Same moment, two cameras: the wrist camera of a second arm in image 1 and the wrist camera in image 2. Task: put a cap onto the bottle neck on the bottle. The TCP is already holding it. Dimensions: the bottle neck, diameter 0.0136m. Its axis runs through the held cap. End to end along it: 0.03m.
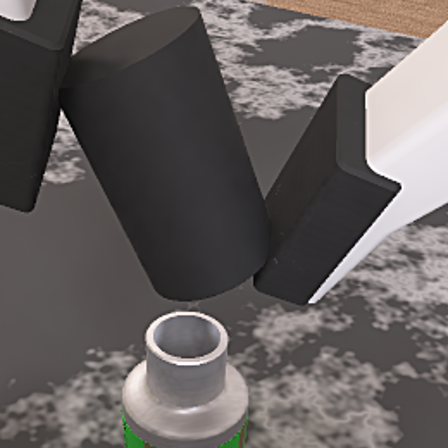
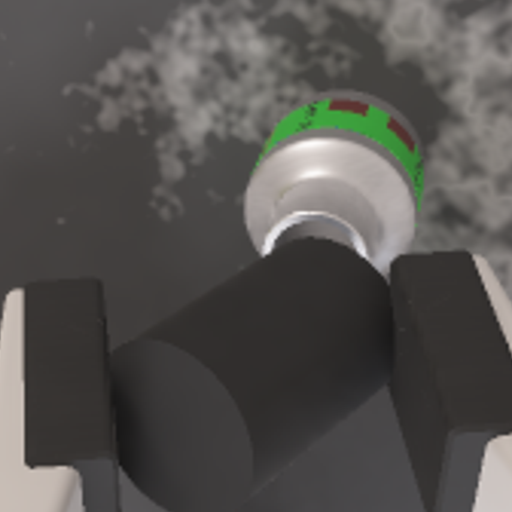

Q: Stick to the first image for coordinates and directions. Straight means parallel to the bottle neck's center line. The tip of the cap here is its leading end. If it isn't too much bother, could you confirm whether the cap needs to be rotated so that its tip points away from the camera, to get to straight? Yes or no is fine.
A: Yes
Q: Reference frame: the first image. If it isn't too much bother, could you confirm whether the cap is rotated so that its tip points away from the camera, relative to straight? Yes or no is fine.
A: No
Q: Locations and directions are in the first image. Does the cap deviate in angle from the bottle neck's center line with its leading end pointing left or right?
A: Right
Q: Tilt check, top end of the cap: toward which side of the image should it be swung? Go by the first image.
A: Right
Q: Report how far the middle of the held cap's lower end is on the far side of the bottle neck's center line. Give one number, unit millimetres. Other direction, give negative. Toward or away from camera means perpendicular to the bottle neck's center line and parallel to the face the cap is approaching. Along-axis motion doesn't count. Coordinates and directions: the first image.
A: 1
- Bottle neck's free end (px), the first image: (187, 335)
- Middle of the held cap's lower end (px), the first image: (213, 260)
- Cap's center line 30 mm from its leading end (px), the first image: (123, 48)
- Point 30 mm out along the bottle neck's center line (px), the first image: (190, 155)
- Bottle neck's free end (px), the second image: (314, 260)
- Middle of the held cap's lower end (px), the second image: (329, 316)
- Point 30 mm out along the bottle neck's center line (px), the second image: (274, 391)
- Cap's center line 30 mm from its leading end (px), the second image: (172, 429)
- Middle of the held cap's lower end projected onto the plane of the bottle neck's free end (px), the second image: (344, 259)
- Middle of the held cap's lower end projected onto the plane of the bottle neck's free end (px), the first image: (209, 334)
